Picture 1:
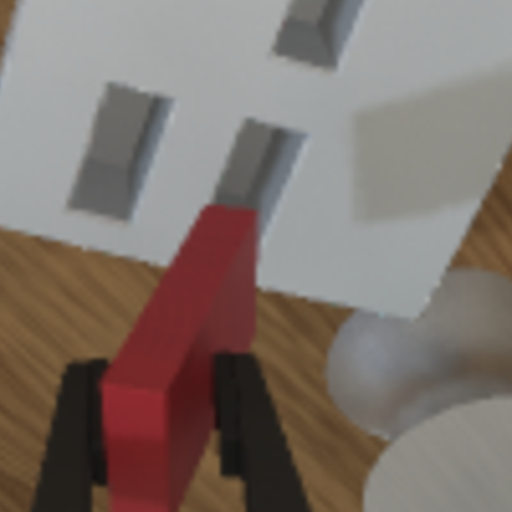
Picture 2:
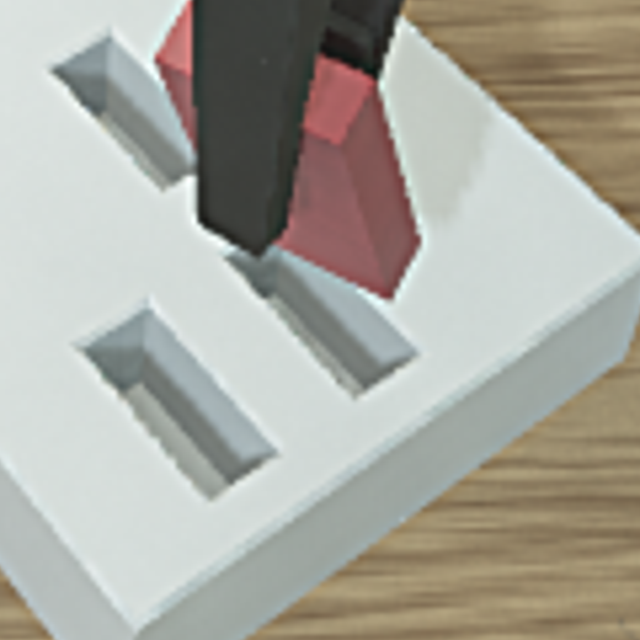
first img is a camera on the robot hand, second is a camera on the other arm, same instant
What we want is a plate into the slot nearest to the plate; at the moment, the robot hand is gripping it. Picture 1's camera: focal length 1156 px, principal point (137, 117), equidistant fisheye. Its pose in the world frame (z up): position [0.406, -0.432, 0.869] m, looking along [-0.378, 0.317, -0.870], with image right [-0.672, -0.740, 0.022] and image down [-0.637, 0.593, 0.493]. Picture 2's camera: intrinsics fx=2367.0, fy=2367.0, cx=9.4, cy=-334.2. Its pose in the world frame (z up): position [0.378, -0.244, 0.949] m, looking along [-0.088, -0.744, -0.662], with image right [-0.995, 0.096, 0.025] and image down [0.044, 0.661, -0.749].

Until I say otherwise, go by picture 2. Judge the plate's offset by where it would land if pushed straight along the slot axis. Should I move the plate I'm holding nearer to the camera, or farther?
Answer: I should move it farther.
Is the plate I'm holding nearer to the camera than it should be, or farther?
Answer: It's nearer than it should be.
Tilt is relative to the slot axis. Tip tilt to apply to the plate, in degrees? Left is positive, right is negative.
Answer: +11°
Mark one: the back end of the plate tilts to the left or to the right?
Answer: left
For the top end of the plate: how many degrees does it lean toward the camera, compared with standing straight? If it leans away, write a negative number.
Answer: +17°
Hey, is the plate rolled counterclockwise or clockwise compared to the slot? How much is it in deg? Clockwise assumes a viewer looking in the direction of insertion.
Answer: Counterclockwise, 20°
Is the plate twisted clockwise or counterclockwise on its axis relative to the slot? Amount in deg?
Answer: Counterclockwise, 20°
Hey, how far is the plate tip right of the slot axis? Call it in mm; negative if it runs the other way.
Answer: -1.3
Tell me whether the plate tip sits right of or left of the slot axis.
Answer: Left
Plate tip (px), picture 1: (231, 269)
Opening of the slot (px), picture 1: (252, 190)
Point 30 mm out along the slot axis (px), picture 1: (277, 323)
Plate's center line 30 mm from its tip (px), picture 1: (163, 406)
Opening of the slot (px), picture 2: (321, 301)
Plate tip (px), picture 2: (322, 232)
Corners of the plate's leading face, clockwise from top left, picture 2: (257, 163), (422, 243), (390, 303), (224, 220)
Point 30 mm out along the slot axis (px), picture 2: (355, 128)
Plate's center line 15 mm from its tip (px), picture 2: (301, 175)
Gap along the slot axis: 18.1 mm
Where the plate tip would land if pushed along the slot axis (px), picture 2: (303, 332)
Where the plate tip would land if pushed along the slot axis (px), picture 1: (220, 193)
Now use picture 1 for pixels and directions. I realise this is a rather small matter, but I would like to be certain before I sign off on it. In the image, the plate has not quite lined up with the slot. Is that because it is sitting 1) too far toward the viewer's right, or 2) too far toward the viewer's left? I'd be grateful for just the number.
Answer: 2
